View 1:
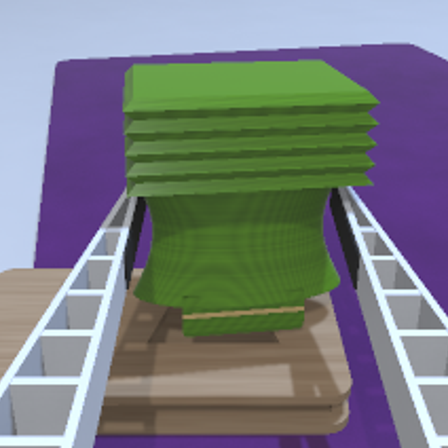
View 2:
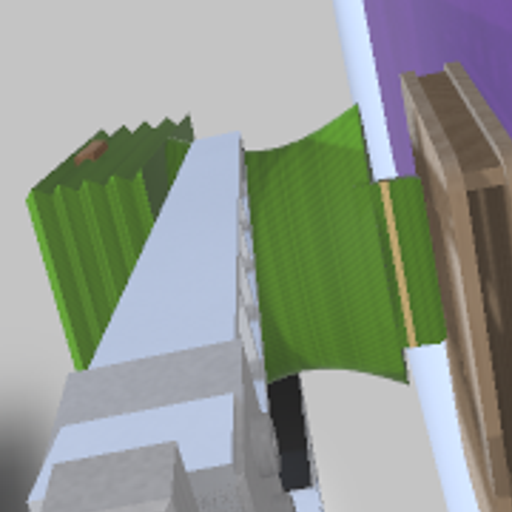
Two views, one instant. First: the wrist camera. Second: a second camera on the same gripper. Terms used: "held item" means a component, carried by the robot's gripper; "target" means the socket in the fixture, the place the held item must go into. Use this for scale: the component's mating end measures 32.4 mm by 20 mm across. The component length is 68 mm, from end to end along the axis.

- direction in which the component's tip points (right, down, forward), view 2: [0.97, -0.17, -0.20]
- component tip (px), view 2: (430, 241)
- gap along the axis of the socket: 1 mm
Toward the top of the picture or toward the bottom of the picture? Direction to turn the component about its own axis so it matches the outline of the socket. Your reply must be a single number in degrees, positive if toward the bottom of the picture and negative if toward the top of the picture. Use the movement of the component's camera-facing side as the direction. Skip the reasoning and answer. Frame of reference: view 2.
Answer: +7.4
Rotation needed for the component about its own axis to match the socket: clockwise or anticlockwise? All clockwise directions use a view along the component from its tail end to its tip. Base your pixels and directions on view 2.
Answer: clockwise
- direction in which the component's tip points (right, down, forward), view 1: [0.00, 0.96, 0.28]
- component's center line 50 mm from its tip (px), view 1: (239, 143)
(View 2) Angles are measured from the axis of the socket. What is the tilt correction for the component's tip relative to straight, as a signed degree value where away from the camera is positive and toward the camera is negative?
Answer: +3.5°
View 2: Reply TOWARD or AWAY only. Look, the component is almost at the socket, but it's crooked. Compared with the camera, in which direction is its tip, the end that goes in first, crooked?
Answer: TOWARD
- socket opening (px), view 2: (442, 271)
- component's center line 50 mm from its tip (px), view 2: (178, 279)
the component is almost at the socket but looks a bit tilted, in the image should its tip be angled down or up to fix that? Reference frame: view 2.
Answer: its tip should be angled up.
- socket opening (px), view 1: (213, 317)
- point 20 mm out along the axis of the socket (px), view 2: (339, 289)
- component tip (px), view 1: (238, 313)
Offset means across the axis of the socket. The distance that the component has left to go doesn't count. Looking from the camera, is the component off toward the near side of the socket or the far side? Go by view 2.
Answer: Near side
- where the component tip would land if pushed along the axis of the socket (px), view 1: (238, 317)
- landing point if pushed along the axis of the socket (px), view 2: (437, 240)
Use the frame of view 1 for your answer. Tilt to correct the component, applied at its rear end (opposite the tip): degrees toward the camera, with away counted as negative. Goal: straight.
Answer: 4.0°
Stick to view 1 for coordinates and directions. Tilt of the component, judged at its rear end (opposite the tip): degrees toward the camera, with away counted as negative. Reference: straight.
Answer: -4.0°
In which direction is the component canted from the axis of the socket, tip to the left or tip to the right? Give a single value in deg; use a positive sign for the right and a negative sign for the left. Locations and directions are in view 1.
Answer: 0.0
